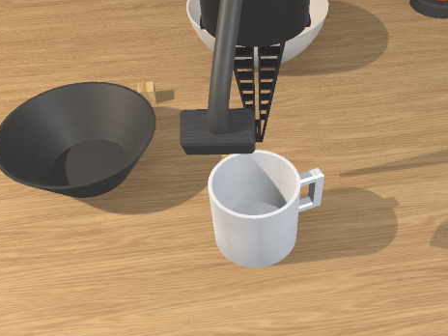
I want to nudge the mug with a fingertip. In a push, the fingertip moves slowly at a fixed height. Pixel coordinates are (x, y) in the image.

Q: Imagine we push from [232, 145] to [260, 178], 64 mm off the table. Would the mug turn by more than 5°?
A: Yes
